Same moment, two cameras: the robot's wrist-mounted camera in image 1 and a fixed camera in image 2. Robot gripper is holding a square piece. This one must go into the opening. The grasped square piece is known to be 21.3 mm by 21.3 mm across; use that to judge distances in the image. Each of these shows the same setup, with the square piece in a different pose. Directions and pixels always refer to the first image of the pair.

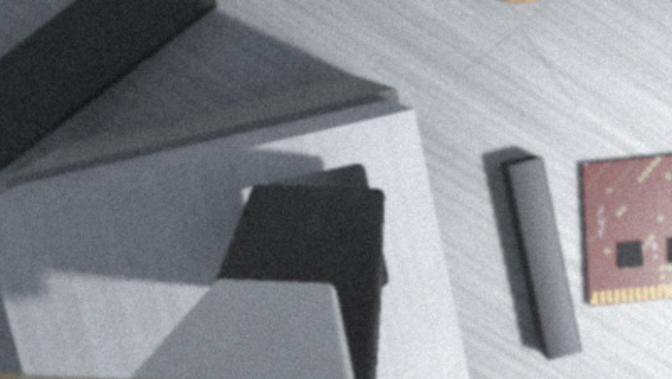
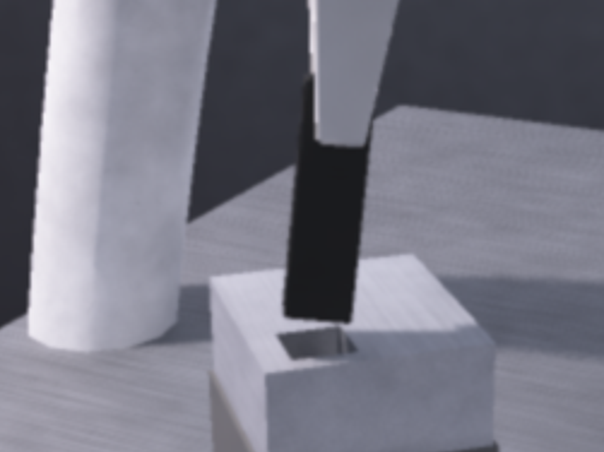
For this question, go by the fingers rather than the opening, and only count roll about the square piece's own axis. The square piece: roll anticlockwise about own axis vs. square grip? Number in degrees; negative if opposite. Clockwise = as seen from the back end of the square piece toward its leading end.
0
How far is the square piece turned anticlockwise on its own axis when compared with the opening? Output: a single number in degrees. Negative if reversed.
-13
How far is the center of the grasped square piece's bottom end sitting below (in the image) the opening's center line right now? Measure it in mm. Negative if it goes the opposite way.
0.0

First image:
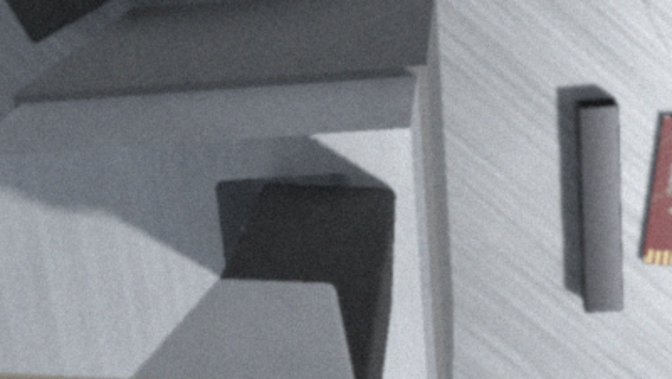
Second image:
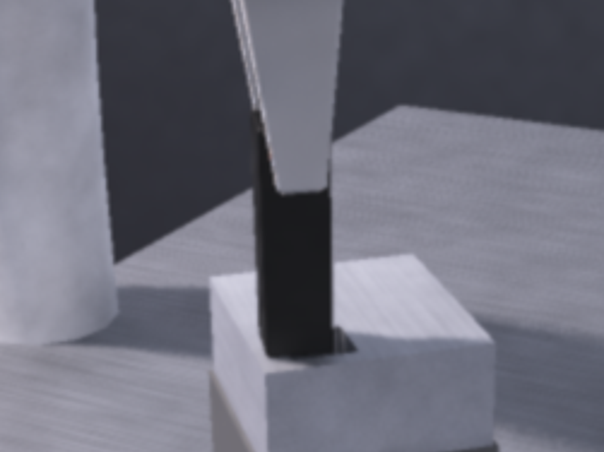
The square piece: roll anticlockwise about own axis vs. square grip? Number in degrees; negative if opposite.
0
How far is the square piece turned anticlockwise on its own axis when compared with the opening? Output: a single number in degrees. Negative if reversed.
-6

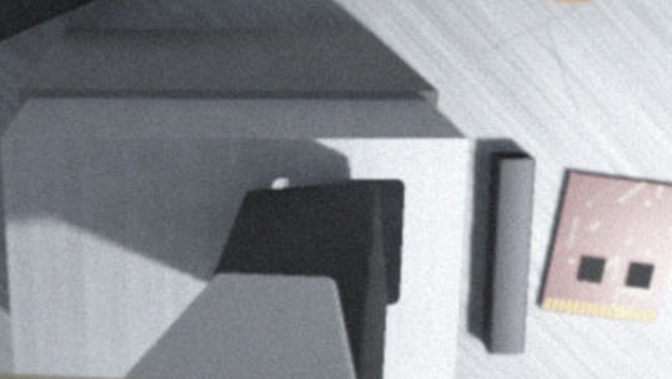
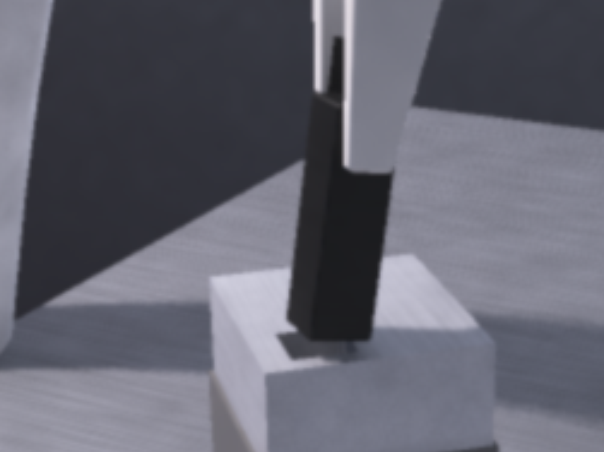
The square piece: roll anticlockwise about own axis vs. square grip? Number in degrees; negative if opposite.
6
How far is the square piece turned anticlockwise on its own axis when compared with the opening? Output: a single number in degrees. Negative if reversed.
7
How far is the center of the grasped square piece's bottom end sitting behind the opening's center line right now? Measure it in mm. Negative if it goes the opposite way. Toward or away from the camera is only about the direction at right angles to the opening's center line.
-1.7

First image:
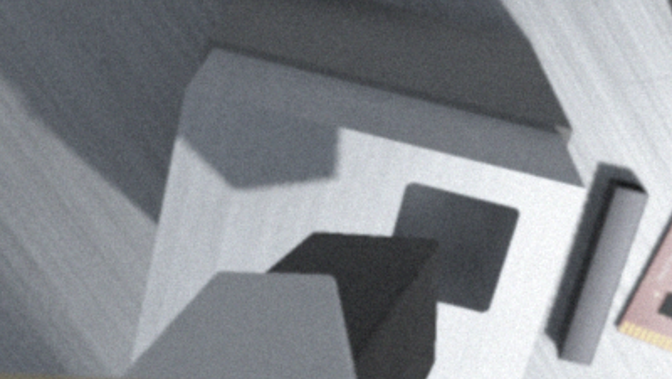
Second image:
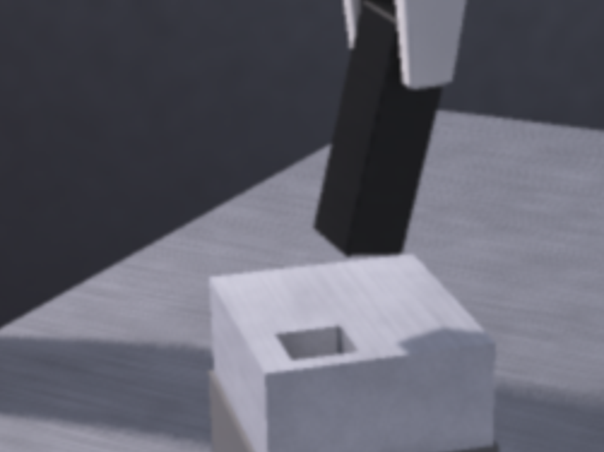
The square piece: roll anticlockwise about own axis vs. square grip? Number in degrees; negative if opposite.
2
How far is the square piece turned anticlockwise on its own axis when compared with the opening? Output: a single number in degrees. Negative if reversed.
14
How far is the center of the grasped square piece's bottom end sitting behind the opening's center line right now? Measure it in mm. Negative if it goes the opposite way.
-3.7

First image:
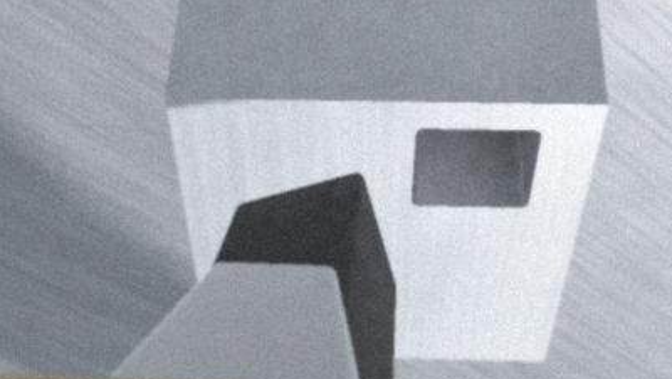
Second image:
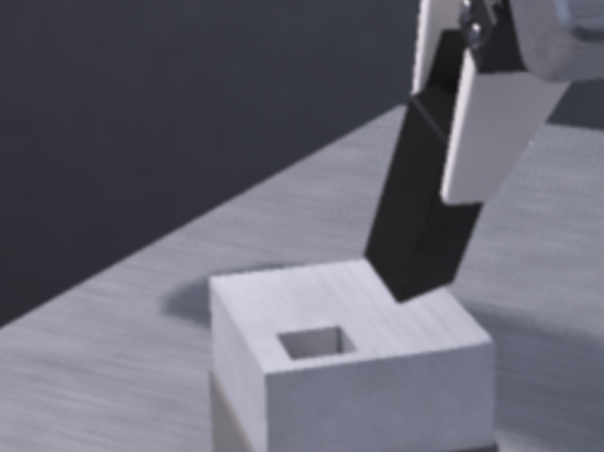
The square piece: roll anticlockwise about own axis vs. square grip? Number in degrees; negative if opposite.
18
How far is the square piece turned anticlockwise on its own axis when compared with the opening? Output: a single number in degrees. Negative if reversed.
18
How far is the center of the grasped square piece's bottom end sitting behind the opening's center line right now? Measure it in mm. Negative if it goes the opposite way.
-11.5
